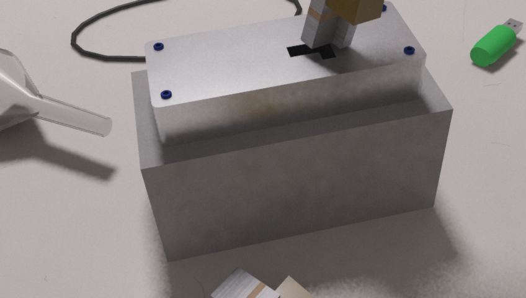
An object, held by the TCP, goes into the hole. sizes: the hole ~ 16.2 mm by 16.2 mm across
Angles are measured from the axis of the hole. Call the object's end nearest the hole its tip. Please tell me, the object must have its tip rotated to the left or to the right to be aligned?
To the right.
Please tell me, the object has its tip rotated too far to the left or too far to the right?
Too far to the left.
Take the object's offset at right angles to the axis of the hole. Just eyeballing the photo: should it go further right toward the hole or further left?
It should go further left.
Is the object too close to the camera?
No.
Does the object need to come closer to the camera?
Yes.
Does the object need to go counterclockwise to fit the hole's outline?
No
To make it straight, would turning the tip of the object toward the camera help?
No
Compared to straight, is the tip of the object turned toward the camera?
Yes
